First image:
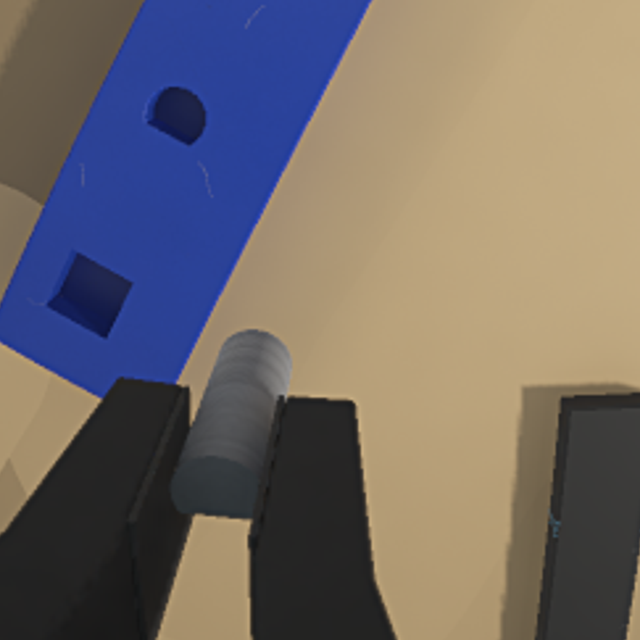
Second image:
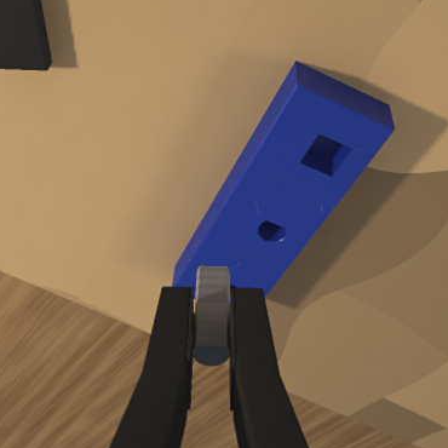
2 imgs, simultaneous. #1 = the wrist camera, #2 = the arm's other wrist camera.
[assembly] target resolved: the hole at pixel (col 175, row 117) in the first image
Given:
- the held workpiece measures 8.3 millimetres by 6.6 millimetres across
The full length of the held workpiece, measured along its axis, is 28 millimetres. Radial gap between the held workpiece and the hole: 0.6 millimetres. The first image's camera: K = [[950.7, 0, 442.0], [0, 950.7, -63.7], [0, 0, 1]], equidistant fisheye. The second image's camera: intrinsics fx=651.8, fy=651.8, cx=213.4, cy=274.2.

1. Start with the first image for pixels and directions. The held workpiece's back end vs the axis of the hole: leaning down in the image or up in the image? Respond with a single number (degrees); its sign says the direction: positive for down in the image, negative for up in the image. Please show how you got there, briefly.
Tip at (255, 362)
20 mm back along its center line: (230, 452)
If it were straight, that would be at (239, 436)
The difference has a component of 16.6 px down in the image
At about 9.4 px/mm, that's 16.6 / 9.4 = 1.8 mm
Its back end leans asin(1.8 / 20) = 5° that way, so its tip points up in the image
Final answer: 5
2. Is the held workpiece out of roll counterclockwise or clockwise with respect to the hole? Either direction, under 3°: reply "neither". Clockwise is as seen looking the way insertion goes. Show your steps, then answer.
Across its tip, its midline runs from (218, 359) to (292, 365)
Matched to the hole, that would run from (221, 346) to (288, 378)
So it's rolled about 24° counterclockwise
Final answer: Counterclockwise
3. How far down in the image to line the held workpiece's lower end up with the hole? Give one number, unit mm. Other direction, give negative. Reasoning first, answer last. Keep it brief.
Tip at (255, 362), hole at (175, 117)
Gap along the axis ≈ 43.0 mm
Pushed straight in, it lands at (276, 266)
Its miss has a component of 147.2 px down in the image
Scale that way ≈ 6.33 px/mm
Offset = 147.2 / 6.33 = 23.3 mm
Final answer: -23.3
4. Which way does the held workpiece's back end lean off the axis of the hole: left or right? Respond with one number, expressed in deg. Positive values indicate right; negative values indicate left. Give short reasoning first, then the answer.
Tip at (255, 362)
20 mm back along its center line: (230, 452)
If it were straight, that would be at (239, 436)
The difference has a component of 10.8 px left
At about 10.77 px/mm, that's 10.8 / 10.77 = 1.0 mm
Its back end leans asin(1.0 / 20) = 3° that way, so its tip points right
Final answer: -3
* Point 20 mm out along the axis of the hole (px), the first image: (150, 133)
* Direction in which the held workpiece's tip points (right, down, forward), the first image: [-0.06, 0.00, 1.00]
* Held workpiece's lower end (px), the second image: (213, 273)
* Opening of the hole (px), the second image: (272, 231)
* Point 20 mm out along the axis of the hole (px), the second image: (272, 275)
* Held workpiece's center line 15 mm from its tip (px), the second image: (212, 314)
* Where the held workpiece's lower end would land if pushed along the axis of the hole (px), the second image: (222, 172)
